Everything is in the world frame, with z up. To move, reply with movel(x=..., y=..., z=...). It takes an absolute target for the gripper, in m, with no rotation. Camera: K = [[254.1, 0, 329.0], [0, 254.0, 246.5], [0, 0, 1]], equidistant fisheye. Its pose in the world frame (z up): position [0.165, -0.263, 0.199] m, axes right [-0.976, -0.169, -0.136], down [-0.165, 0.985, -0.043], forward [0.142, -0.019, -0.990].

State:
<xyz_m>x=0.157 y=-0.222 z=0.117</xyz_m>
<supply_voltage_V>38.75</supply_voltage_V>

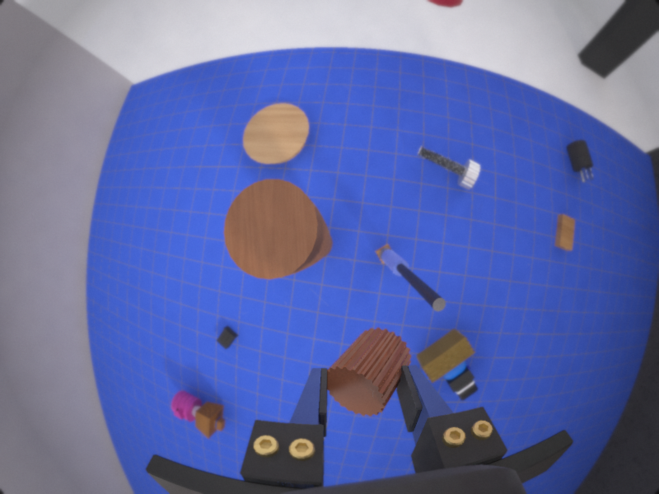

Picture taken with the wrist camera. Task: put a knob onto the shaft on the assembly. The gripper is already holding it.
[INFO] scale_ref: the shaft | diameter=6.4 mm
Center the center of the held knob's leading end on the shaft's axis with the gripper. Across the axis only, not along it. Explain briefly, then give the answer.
Now at x=0.157 y=-0.222 z=0.117
Move by x=-0.025 y=-0.017 z=-0.001
x: 0.157 - 0.025 = 0.132
y: -0.222 - 0.017 = -0.239
z: 0.117 - 0.001 = 0.116
So: movel(x=0.132, y=-0.239, z=0.116)
